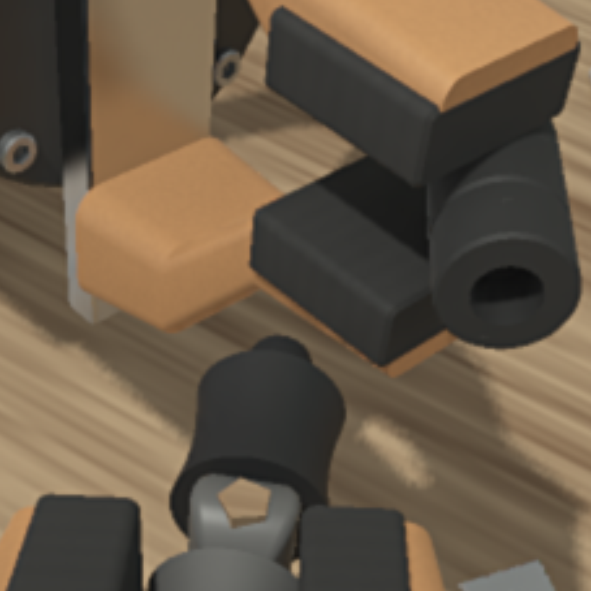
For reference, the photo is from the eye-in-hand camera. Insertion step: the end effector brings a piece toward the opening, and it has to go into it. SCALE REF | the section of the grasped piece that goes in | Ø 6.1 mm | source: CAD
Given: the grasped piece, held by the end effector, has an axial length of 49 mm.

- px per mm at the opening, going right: 10.9
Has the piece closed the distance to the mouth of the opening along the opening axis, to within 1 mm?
yes
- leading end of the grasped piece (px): (281, 358)
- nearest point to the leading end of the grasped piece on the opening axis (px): (507, 301)
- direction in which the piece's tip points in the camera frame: [0.12, -0.76, 0.64]
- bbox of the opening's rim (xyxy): [469, 266, 544, 325]
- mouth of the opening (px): (507, 296)
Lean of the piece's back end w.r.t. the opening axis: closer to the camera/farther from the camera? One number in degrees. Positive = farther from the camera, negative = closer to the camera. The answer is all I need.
-1
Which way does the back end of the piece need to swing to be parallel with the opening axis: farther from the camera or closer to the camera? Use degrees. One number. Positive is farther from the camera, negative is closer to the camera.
1
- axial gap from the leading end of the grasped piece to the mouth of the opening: 0.8 mm
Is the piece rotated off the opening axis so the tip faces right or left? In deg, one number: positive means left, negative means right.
-5
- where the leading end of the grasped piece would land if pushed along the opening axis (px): (281, 352)
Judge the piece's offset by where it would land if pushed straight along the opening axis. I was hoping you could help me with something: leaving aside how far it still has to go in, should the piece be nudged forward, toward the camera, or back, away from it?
forward
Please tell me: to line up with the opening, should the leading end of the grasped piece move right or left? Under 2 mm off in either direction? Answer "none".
right
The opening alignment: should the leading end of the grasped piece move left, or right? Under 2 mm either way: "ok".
right
